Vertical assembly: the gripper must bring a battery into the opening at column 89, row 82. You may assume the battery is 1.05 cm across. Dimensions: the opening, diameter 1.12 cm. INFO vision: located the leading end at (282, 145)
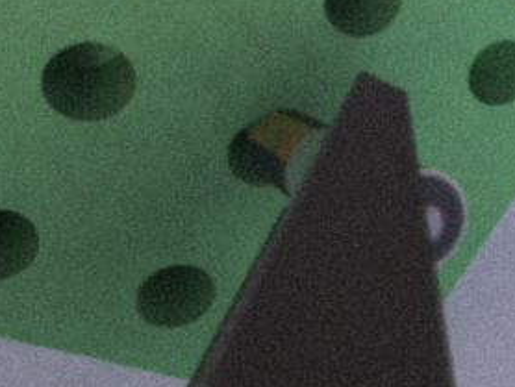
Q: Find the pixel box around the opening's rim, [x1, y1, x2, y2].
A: [40, 41, 136, 121]
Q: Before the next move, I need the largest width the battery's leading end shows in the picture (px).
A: 74 px
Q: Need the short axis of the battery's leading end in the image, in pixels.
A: 68 px
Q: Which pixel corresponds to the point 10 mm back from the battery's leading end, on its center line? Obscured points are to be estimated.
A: (306, 159)
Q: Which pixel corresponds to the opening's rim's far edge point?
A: (101, 119)
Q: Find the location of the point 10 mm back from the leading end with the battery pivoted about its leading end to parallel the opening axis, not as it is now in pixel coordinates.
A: (297, 182)
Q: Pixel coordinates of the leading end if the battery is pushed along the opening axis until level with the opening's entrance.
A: (276, 133)
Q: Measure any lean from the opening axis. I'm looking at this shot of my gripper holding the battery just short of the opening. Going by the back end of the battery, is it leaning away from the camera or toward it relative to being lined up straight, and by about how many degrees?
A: Toward the camera, 16.5°
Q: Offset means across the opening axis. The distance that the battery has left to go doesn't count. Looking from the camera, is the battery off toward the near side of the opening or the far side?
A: Far side
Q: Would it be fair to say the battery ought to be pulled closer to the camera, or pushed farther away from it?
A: pulled
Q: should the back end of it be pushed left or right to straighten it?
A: left
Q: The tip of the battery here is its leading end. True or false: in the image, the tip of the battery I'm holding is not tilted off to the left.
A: False
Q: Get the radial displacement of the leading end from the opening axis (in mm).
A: 25.8 mm
